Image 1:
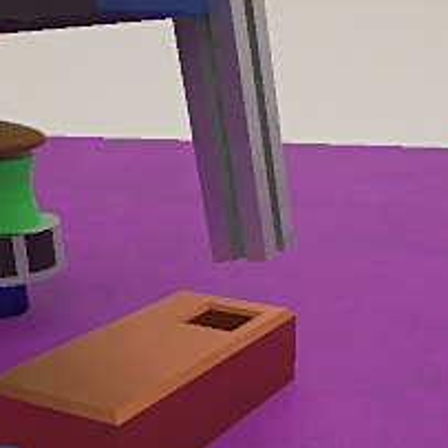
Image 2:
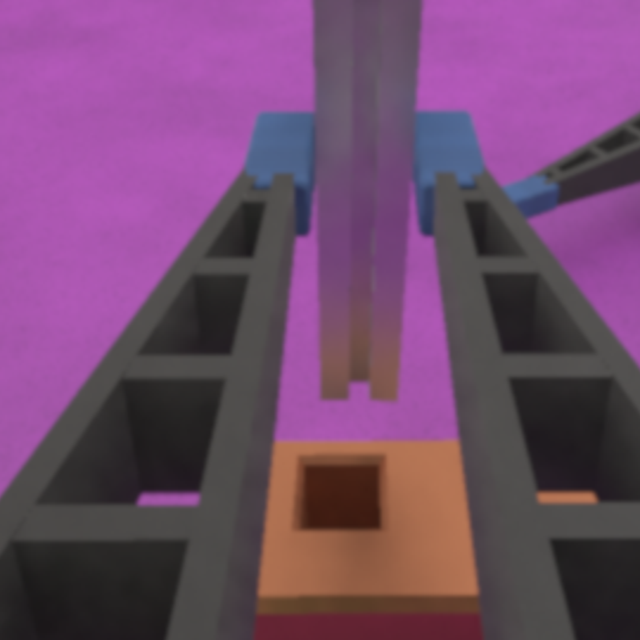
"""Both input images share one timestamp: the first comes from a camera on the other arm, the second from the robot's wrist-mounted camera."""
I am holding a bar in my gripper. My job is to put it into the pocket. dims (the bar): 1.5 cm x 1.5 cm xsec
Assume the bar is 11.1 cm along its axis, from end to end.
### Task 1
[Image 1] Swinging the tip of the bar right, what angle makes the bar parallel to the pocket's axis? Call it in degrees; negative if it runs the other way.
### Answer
-8
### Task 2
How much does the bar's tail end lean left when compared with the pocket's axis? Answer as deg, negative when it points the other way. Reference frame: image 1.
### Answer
8
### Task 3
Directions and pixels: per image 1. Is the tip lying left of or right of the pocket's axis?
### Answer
Right
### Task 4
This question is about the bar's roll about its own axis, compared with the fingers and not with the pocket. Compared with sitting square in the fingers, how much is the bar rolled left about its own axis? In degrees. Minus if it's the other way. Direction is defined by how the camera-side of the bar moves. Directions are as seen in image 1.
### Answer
0
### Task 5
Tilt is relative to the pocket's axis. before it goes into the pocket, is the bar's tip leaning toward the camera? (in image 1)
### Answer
yes
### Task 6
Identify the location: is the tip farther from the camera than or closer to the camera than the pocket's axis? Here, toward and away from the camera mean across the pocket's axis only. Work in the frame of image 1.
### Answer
Closer
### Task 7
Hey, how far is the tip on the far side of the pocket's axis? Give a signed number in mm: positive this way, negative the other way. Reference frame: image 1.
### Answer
-9.7
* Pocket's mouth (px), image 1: [219, 316]
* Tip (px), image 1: [254, 254]
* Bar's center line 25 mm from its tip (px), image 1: [238, 146]
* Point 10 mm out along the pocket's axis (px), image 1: [218, 279]
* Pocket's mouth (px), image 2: [341, 490]
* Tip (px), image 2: [359, 369]
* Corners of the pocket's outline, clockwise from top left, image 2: [303, 459], [379, 459], [381, 524], [299, 525]
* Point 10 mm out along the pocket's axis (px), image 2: [340, 453]
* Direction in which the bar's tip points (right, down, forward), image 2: [-0.01, 0.82, 0.57]
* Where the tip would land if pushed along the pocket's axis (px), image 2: [359, 440]
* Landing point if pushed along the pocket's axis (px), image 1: [254, 328]
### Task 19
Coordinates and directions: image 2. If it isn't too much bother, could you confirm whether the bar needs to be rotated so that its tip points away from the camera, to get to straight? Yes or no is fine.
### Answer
No
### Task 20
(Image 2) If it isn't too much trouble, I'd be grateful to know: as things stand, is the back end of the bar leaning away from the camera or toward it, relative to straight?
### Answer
Toward
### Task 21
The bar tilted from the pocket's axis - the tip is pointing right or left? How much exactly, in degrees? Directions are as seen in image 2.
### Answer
1° left
